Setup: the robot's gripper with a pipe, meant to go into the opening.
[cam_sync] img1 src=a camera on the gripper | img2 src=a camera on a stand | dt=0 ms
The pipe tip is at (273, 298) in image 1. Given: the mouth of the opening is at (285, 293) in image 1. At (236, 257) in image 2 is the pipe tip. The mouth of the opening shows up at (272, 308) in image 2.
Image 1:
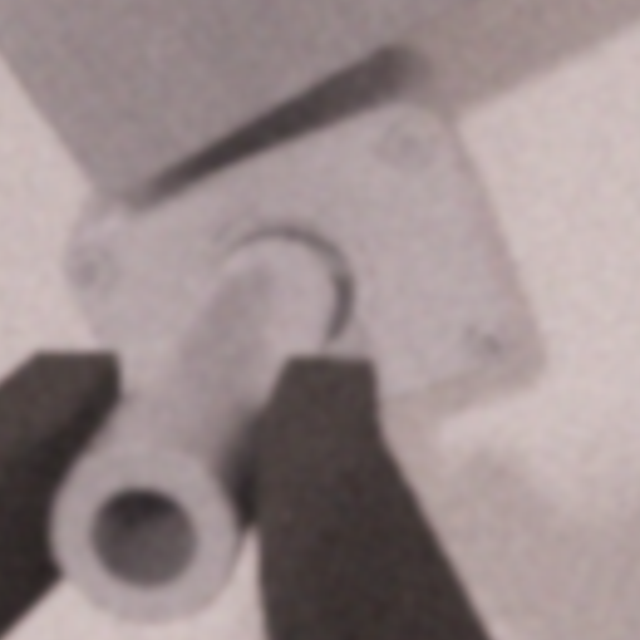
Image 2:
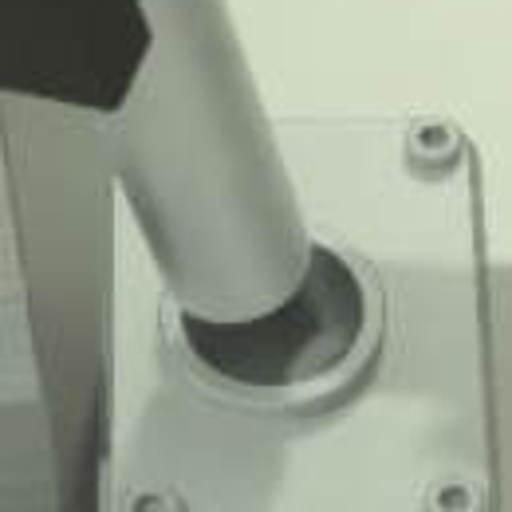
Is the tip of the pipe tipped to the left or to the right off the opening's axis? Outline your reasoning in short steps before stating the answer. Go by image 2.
Tip at (236, 257)
30 mm back along its center line: (173, 97)
If it were straight, that would be at (232, 89)
The difference has a component of 59.1 px to the left
At about 10.03 px/mm, that's 59.1 / 10.03 = 5.9 mm
Its rear end leans asin(5.9 / 30) = 11° that way, so its tip points to the right
Answer: right
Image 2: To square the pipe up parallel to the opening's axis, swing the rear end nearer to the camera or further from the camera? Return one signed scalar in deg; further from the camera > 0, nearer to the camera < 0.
+1
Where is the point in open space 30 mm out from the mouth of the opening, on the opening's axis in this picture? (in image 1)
(278, 390)
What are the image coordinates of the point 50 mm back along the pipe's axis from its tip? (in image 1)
(210, 413)
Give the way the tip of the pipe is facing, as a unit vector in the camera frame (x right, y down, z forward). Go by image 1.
[0.06, -0.43, 0.90]
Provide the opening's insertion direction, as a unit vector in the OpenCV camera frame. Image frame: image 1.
[-0.02, -0.59, 0.81]
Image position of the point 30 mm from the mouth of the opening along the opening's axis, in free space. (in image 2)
(271, 148)
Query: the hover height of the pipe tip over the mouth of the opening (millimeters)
10.0 mm
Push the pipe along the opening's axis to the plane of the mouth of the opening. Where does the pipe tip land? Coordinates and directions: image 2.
(237, 308)
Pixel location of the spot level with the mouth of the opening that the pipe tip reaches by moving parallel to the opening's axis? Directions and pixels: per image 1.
(276, 269)
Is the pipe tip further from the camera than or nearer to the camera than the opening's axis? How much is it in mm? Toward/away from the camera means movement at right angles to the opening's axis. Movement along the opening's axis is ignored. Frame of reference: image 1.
nearer, 3.5 mm
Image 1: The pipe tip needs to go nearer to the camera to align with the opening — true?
no
